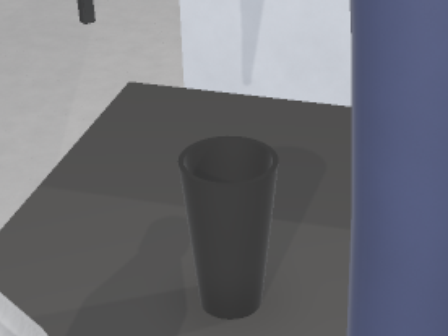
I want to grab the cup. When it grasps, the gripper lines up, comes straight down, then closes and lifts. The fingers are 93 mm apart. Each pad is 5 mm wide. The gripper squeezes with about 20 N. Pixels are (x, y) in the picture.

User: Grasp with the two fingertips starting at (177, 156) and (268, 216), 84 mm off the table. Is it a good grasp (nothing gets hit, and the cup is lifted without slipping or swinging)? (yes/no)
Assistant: yes
